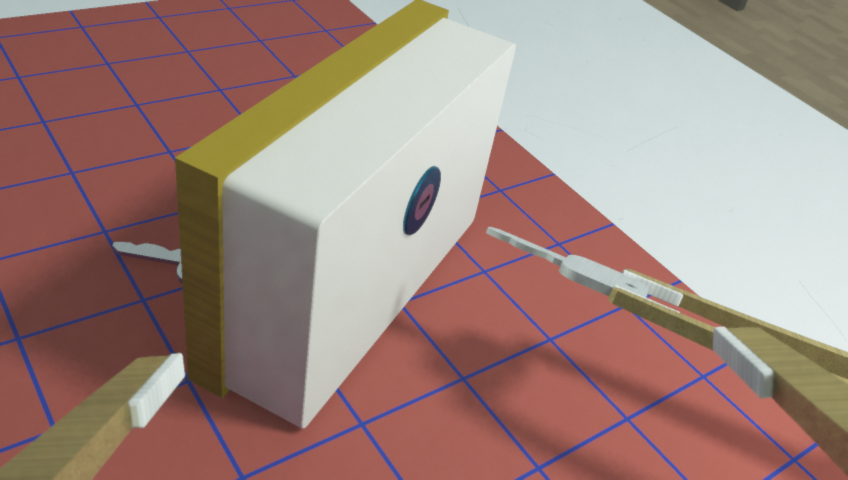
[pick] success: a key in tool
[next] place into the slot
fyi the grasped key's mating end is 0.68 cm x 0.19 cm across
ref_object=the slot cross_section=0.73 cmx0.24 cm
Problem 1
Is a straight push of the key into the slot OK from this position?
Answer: Not yet. Twist the key 27.3° counterclockwise, as seen from its back end. Then guide it straight in.
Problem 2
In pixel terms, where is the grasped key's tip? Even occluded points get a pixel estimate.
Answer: (487, 229)
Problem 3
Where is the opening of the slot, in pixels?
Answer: (424, 201)
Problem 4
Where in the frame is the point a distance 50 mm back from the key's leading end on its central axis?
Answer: (636, 293)
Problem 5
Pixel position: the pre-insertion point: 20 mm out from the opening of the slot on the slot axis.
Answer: (479, 225)
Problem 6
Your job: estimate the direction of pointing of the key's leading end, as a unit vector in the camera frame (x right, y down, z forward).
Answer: [-0.89, -0.39, 0.25]
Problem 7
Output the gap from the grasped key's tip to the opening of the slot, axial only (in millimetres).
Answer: 23.1 mm
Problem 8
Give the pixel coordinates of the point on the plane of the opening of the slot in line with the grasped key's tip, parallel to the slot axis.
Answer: (424, 202)
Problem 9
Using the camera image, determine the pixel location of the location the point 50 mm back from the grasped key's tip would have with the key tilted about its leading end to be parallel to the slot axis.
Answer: (635, 294)
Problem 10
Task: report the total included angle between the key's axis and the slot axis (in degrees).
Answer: 0.8°
